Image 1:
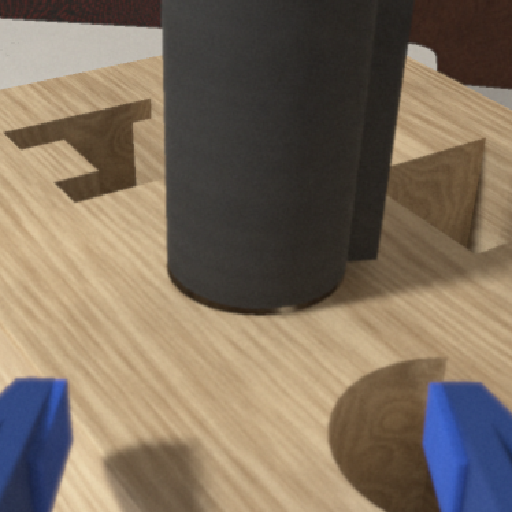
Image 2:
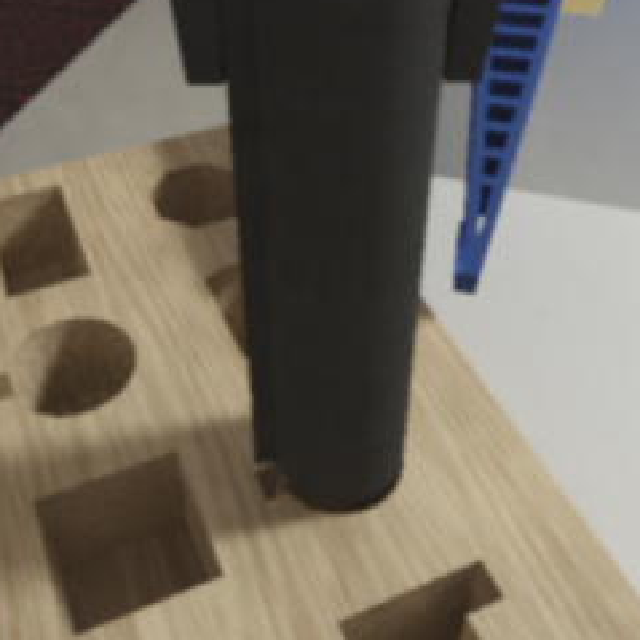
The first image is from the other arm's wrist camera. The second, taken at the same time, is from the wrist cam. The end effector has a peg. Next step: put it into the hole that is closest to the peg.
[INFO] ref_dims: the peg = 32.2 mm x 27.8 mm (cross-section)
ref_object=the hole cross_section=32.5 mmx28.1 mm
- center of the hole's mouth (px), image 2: (339, 456)
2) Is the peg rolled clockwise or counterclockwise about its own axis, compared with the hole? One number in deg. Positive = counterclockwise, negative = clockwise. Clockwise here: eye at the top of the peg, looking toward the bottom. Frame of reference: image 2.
-22
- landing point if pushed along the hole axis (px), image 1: (256, 268)
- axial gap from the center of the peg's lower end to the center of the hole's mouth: 2.3 mm
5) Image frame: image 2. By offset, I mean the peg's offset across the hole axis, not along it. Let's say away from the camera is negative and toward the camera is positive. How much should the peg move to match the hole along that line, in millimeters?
+1.0 mm
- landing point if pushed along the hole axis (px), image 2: (340, 452)
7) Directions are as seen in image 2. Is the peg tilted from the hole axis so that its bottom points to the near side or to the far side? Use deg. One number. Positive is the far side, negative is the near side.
-2
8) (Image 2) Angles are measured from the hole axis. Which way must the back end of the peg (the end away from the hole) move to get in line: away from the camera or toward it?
Toward it
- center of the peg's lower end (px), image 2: (340, 446)
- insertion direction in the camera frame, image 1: [-0.02, 0.76, 0.65]
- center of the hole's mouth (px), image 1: (256, 264)
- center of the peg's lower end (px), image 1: (256, 255)
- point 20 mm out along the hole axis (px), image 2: (342, 400)
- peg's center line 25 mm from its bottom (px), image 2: (342, 369)
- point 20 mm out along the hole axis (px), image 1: (259, 145)
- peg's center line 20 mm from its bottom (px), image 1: (262, 136)
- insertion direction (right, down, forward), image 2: [-0.01, 0.74, 0.67]
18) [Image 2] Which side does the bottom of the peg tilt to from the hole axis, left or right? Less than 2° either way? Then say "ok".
ok
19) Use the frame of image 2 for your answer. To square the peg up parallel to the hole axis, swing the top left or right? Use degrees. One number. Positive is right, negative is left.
1
